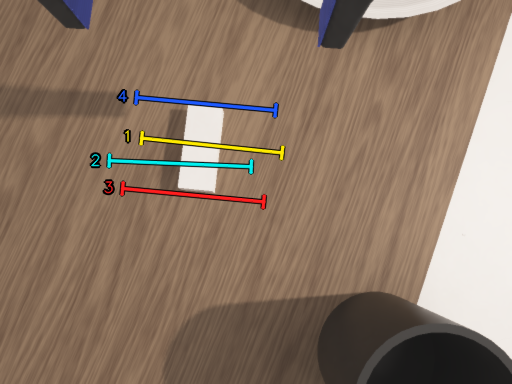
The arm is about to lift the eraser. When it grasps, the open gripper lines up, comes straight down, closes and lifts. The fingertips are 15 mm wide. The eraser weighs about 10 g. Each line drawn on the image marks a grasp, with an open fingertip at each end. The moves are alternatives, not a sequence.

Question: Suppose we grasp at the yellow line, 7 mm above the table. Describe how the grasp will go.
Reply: It's held firmly, and lifts cleanly.

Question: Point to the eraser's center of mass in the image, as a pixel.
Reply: (201, 148)

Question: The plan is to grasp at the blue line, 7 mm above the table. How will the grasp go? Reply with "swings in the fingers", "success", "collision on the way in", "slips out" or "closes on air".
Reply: success
